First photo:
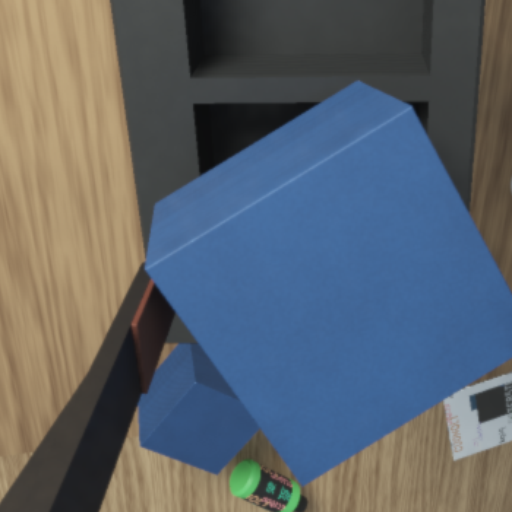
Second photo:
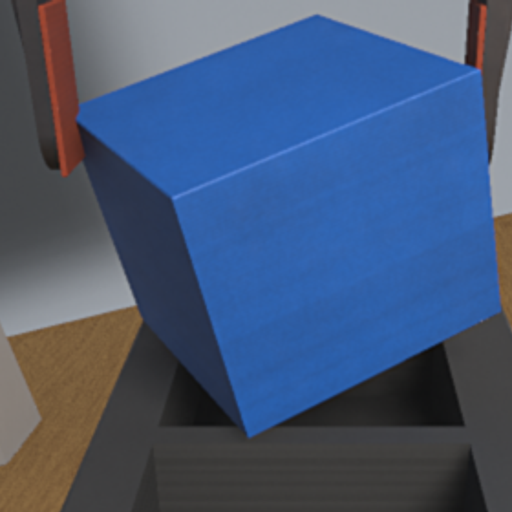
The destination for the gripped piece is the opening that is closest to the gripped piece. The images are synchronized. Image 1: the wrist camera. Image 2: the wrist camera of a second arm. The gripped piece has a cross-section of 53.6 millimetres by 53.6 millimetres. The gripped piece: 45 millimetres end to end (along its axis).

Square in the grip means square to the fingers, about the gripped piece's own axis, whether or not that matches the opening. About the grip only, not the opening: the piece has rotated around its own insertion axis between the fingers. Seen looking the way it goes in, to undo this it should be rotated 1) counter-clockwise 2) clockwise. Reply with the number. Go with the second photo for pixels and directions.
2
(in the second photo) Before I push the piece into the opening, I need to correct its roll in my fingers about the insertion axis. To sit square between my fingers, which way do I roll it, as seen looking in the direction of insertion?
Clockwise
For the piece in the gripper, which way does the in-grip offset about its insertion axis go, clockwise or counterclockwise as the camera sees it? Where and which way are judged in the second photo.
counterclockwise
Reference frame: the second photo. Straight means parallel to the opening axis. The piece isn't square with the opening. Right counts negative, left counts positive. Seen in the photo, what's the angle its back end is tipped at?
11°
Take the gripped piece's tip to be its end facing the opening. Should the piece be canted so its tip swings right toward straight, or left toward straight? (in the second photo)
Left
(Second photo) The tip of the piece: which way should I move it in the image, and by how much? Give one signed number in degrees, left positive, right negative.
11°
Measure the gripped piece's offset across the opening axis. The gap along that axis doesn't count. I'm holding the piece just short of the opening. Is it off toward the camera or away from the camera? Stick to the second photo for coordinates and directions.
It's off away from the camera.
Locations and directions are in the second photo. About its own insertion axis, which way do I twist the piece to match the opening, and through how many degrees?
Clockwise, through 28 degrees.
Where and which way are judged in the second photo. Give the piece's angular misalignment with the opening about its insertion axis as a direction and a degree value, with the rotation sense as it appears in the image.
anticlockwise 28 deg
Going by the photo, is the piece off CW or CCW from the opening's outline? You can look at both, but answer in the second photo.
It's off 28° CCW.
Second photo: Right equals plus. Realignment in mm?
0.7 mm
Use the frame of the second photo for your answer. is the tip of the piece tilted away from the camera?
yes
